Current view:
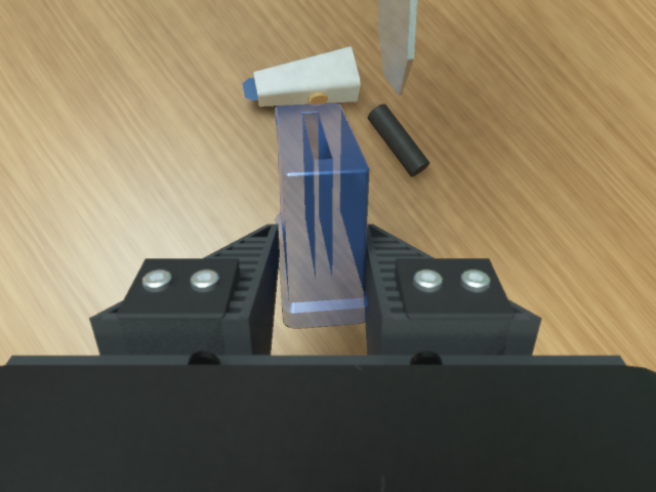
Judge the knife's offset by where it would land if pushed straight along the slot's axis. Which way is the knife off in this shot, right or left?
It's off to the right.
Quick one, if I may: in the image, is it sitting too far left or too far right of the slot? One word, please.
right
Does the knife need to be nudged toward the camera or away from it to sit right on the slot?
Away from it
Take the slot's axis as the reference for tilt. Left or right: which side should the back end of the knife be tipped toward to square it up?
Right
